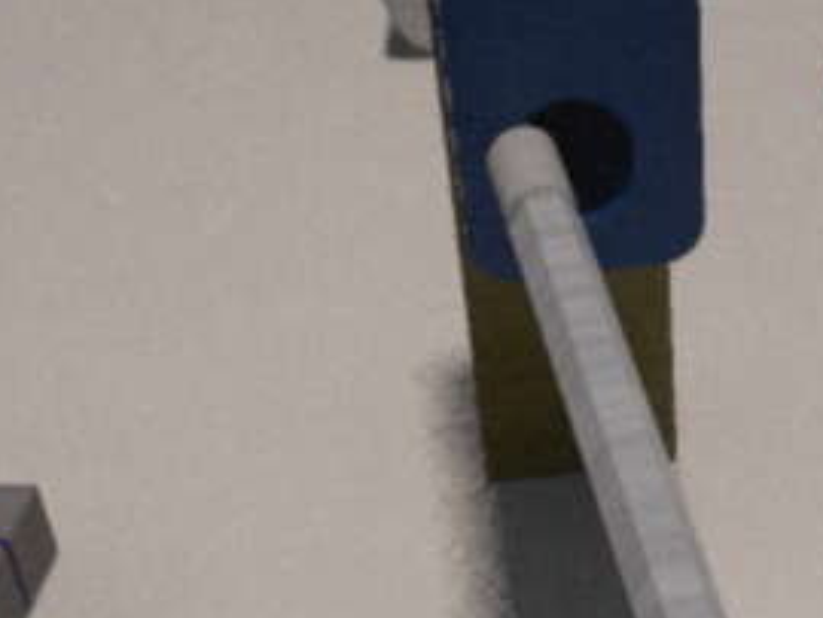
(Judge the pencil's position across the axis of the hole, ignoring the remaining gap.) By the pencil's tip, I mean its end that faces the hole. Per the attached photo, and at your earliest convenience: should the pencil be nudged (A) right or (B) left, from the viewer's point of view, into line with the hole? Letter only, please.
A
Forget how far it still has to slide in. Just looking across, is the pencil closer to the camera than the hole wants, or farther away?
closer
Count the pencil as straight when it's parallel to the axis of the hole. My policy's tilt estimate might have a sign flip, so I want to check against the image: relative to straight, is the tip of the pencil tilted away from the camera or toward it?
The tip is tilted toward the camera.
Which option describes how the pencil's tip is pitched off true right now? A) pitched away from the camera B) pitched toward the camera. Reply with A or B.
B
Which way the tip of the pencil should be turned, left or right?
It should be turned to the right.
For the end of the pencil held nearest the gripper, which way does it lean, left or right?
right
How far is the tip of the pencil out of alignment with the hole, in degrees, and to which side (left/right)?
4.8 degrees, left
